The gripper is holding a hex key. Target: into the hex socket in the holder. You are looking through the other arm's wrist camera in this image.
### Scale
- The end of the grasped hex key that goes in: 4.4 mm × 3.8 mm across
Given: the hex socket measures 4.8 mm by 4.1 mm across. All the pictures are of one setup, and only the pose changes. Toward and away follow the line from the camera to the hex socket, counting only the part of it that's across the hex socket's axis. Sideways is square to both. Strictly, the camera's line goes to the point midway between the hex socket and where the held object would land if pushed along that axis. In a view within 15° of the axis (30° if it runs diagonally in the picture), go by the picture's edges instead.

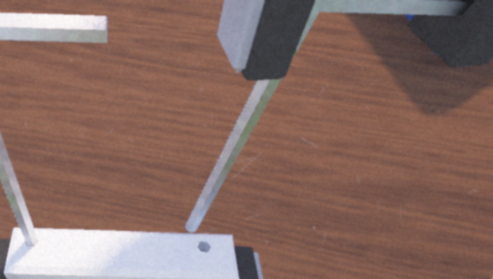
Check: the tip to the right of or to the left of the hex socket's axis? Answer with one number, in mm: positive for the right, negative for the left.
-6.3
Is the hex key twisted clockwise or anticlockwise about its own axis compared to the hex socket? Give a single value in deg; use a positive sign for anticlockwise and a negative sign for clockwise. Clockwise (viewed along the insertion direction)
7
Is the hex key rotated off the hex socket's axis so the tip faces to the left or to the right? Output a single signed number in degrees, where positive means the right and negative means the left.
-6

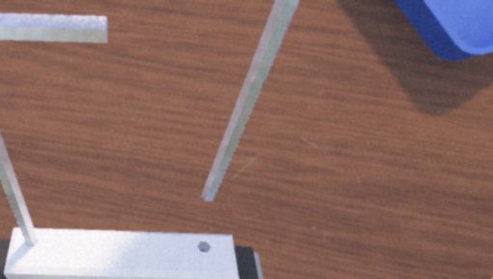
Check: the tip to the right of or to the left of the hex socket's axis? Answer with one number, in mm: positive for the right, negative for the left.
-4.4
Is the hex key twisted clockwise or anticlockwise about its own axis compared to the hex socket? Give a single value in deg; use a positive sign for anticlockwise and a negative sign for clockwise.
0
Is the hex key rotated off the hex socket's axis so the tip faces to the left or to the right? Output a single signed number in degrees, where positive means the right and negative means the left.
-2

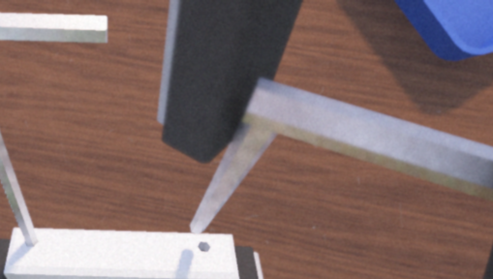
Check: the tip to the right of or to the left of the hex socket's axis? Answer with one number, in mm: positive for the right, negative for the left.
-4.2
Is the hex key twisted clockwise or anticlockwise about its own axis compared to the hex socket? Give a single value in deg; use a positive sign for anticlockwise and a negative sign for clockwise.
-21

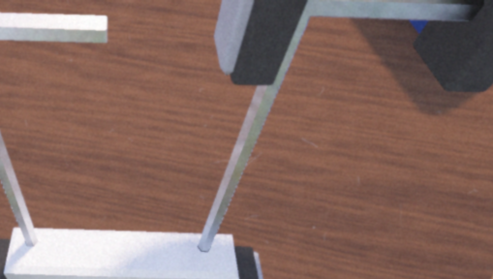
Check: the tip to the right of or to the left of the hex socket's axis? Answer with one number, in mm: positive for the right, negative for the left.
0.0
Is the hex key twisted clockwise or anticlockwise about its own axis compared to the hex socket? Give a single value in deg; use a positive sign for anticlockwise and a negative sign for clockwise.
0
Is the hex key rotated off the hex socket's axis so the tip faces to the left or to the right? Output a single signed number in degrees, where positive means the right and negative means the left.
0

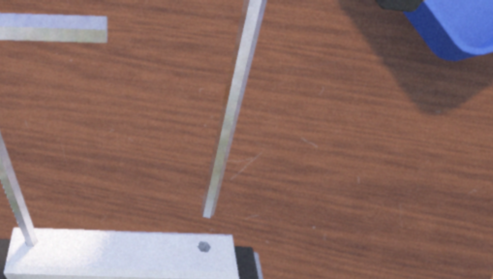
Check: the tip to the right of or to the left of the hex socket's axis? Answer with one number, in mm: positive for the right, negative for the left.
-3.0
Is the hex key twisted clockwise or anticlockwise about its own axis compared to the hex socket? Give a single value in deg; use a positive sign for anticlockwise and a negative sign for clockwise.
-14
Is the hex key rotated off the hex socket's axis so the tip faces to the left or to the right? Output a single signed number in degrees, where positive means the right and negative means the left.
5

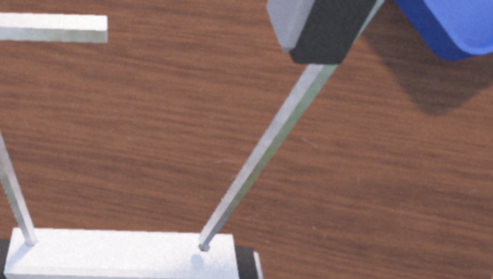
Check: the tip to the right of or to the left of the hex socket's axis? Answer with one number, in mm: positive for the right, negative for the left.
-0.8
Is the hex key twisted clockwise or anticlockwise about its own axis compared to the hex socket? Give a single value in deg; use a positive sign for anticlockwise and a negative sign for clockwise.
3
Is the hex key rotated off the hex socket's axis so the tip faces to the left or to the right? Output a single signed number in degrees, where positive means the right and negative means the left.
-7

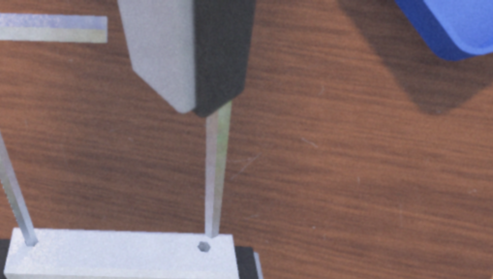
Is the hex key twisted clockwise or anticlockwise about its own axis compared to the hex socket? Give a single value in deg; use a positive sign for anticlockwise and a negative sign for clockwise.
22
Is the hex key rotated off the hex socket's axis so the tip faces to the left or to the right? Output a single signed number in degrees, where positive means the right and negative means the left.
7

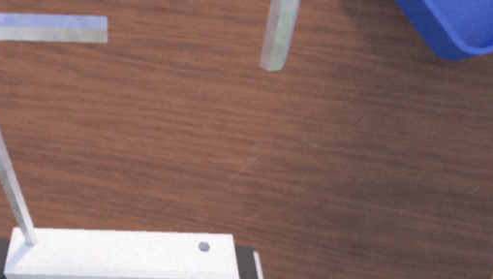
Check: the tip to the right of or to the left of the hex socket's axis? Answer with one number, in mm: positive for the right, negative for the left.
-0.9
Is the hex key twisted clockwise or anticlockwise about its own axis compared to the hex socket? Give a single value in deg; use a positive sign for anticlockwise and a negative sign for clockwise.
0
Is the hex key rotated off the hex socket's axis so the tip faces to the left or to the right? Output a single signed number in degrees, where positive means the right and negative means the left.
8
